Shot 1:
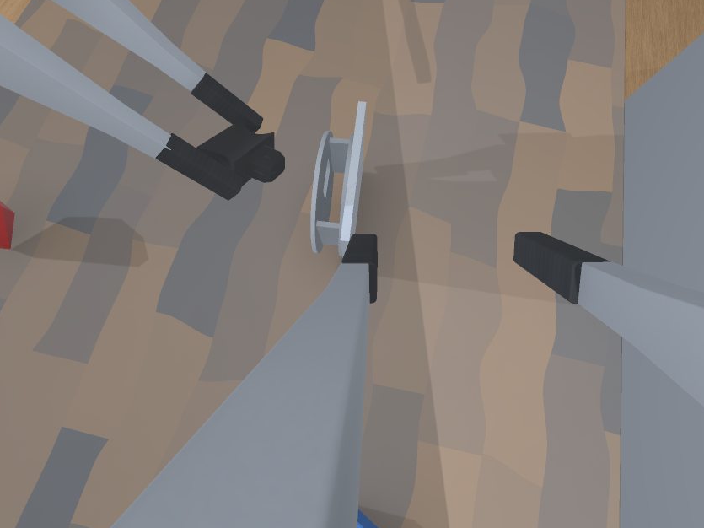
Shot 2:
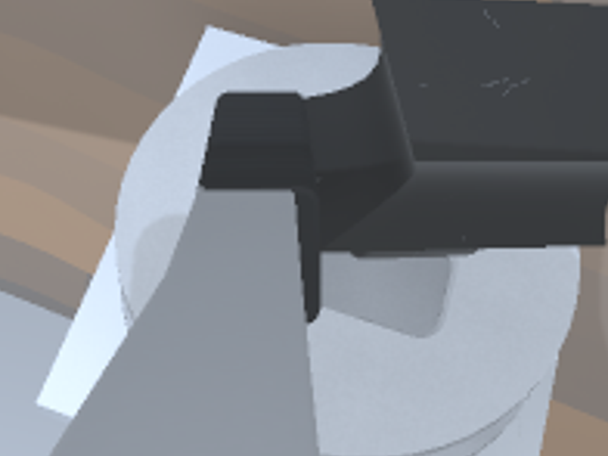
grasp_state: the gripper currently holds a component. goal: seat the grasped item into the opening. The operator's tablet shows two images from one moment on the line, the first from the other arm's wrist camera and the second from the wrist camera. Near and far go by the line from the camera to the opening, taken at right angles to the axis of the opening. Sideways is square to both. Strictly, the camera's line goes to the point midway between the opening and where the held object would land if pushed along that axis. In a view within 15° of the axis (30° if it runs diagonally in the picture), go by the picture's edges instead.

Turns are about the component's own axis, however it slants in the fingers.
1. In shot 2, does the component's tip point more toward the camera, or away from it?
Away

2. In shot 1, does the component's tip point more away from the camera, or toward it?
Toward

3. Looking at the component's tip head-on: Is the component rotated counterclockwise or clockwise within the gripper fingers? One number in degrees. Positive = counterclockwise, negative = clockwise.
-10

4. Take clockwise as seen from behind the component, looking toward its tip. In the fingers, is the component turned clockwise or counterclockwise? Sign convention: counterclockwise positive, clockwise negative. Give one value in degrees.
10
